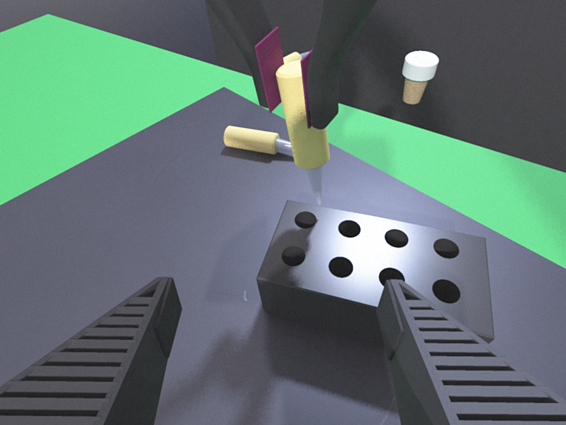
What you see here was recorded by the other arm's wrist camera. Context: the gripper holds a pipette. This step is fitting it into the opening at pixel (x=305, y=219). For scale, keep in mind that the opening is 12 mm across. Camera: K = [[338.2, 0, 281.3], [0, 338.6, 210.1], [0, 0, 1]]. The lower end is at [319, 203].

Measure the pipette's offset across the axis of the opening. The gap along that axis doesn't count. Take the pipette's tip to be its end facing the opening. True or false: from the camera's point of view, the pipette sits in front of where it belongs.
False
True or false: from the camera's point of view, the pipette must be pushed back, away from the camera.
False
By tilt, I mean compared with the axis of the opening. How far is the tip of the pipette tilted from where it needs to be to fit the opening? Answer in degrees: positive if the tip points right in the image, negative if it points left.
+9°
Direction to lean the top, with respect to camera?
Toward the camera.
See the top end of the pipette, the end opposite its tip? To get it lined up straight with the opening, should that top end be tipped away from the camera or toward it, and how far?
Toward the camera, 8 degrees.
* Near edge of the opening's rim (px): [305, 228]
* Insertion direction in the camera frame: [0.06, 0.65, 0.76]
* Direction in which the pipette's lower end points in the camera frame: [0.20, 0.74, 0.64]
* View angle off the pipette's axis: 50 deg
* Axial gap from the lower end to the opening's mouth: 0.0076 m
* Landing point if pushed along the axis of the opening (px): [319, 213]
